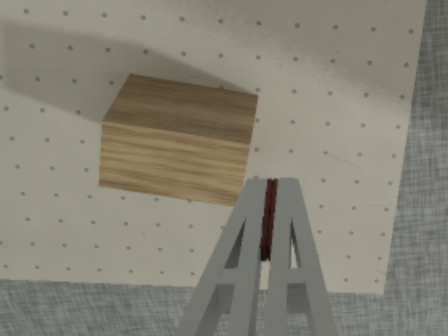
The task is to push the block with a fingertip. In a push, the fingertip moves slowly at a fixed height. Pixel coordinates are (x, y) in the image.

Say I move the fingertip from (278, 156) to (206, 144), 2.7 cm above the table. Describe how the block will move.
It slides along with almost no turn.
